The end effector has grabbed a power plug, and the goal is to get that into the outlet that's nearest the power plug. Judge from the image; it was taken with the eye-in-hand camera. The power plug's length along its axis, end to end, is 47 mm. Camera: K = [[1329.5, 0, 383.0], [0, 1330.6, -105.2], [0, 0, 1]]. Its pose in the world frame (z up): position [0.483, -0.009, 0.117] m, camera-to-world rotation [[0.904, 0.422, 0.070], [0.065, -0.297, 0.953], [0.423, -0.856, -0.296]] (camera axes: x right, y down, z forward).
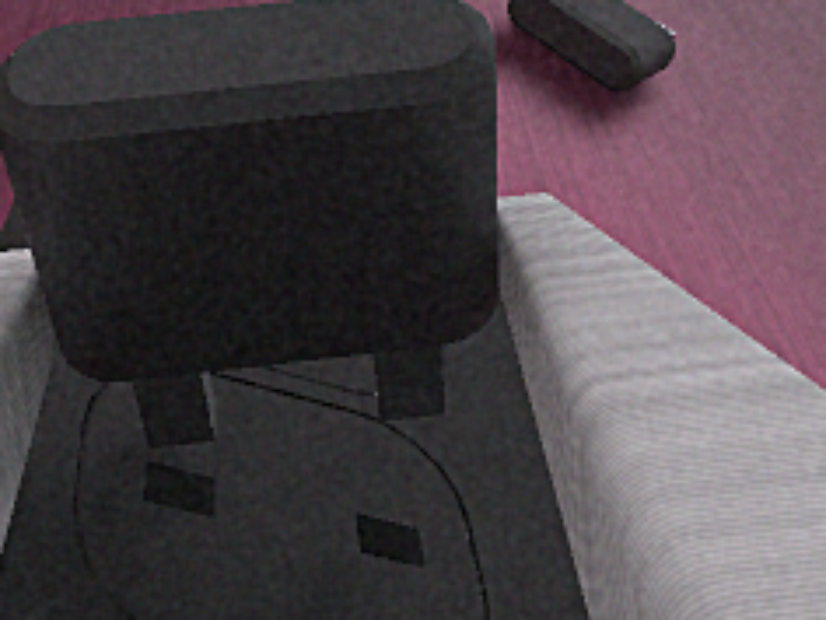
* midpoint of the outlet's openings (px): (287, 515)
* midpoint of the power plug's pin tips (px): (297, 416)
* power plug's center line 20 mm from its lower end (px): (276, 277)
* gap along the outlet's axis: 8.0 mm
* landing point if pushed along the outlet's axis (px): (264, 476)
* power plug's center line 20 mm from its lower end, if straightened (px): (385, 255)
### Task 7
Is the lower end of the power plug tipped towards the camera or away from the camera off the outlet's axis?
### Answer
away
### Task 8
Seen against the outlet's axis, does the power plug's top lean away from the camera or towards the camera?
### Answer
towards
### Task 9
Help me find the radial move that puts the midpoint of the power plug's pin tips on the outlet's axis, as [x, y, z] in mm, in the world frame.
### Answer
[3.0, -3.5, 0.0]
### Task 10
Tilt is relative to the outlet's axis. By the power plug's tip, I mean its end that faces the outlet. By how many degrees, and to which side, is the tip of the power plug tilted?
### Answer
21° to the right
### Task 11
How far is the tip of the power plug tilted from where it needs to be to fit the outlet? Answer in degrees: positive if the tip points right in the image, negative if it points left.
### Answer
+21°
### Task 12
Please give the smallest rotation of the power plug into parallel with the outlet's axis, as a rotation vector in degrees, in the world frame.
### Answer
[-17, 27, 0]
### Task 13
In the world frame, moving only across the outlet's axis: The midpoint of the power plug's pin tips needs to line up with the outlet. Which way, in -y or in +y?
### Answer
-y
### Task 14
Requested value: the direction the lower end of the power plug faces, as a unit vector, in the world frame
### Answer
[0.44, 0.29, -0.85]
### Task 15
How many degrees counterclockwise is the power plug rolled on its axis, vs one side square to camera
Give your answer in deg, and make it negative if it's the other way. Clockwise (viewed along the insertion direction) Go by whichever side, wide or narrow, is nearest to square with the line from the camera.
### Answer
-5
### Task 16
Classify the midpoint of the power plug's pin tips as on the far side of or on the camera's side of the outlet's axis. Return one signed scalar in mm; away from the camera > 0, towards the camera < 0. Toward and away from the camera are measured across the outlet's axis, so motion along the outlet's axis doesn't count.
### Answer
+2.7
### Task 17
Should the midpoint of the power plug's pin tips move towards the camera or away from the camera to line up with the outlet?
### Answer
towards
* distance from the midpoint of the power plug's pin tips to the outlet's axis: 4.6 mm
